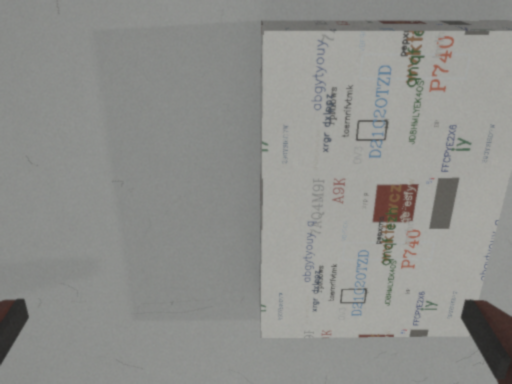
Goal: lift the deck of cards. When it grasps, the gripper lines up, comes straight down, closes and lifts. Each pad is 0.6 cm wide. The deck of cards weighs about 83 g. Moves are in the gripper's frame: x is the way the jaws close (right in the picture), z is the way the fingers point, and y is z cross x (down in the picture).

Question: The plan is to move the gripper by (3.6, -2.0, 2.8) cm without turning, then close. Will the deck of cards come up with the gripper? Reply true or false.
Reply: true

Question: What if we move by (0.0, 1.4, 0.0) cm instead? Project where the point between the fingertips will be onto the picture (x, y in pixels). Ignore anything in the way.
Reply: (246, 352)

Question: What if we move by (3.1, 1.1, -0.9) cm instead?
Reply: (383, 372)
